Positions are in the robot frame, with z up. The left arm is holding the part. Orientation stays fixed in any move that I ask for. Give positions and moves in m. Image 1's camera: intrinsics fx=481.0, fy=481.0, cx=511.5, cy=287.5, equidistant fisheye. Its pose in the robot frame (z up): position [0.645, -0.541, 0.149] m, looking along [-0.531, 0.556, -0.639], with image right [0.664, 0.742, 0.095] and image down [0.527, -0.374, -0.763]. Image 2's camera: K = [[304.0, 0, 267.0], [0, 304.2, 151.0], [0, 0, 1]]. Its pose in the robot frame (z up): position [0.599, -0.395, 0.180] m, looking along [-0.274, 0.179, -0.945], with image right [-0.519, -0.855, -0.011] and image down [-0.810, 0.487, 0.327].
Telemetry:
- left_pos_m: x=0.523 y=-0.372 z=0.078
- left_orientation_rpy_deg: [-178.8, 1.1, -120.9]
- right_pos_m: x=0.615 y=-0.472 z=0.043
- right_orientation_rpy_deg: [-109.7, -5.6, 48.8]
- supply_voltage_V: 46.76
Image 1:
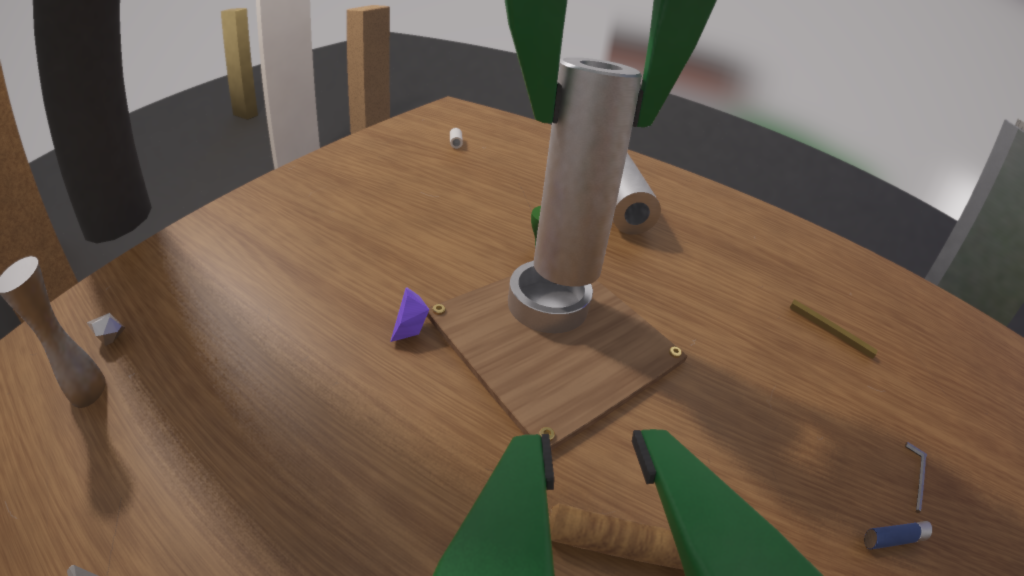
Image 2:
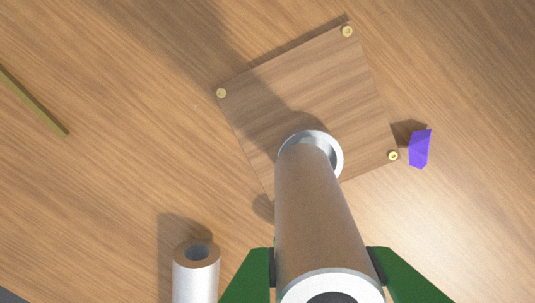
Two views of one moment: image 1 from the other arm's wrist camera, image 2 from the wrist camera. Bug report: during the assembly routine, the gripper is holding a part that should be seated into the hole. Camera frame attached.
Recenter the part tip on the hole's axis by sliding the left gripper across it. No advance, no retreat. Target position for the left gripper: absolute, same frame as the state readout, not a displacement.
x=0.520 y=-0.378 z=0.078

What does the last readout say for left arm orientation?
[-178.8, 1.1, -120.9]
